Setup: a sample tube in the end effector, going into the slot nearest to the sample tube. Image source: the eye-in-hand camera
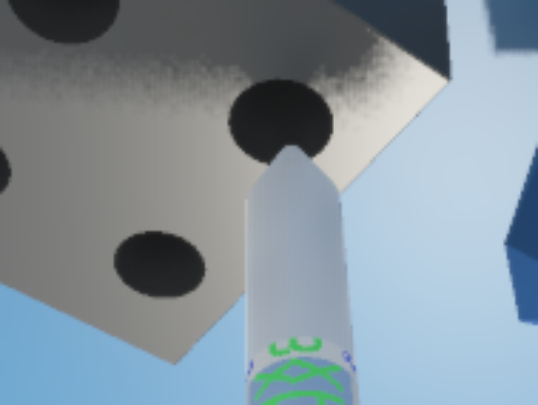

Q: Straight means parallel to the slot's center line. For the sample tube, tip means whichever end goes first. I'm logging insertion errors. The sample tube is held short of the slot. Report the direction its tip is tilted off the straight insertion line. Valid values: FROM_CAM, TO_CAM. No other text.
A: FROM_CAM

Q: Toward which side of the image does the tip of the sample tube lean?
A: Left

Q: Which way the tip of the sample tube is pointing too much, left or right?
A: It points too much to the left.

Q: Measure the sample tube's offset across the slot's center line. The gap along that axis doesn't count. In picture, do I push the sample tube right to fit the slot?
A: No

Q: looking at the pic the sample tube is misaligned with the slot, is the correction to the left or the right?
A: to the left

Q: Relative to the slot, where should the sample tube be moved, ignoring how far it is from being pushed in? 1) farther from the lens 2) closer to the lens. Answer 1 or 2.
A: 2

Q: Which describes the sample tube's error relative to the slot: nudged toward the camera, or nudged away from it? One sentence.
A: It's nudged away from the camera.

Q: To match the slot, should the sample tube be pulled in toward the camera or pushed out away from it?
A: Pulled in
